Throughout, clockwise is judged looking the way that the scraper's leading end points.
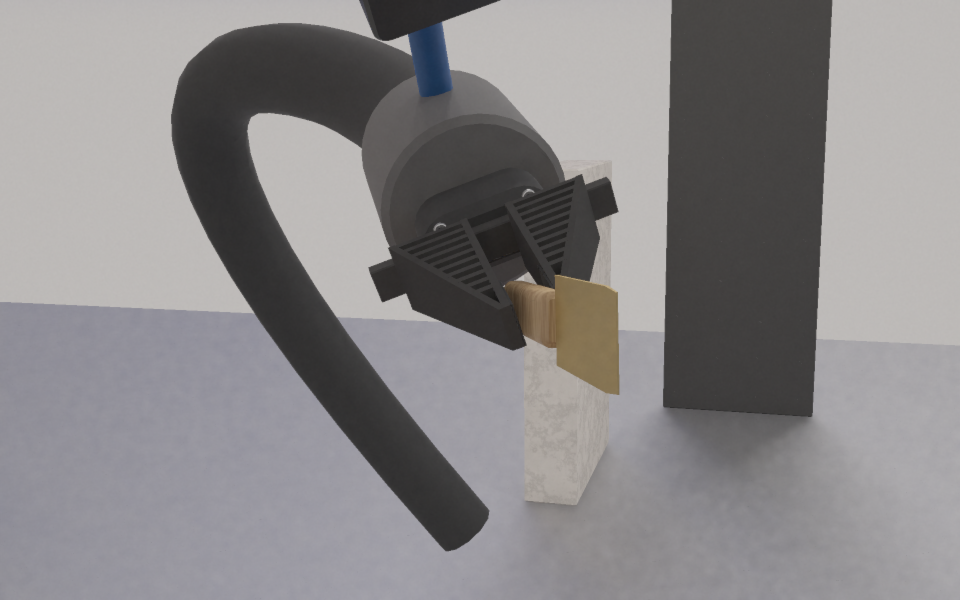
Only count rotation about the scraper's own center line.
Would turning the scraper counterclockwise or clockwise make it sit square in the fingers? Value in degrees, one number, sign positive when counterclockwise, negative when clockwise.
-19
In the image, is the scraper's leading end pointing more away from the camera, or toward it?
Toward
